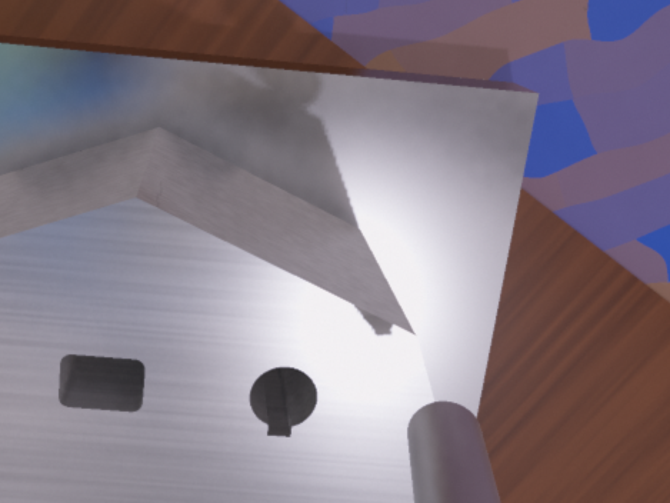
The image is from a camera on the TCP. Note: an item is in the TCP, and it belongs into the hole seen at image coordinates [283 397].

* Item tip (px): [443, 432]
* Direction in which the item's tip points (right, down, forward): [0.15, -0.23, 0.96]
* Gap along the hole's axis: 23 mm
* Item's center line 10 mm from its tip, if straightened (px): [463, 473]
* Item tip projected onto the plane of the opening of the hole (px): [408, 358]
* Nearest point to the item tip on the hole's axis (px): [295, 477]

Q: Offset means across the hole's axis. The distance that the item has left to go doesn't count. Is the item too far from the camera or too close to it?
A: Too close to the camera, by 1 mm.

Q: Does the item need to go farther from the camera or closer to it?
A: Farther from the camera, by 1 mm.

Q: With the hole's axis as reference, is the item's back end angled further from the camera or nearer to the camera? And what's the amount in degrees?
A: 4° nearer

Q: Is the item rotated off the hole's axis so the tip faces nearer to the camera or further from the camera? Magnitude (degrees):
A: 4° further

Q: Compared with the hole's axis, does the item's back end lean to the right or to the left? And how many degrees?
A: 9° left

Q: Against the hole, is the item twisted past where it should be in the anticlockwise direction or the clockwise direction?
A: anticlockwise

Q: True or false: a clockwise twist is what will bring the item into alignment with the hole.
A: True
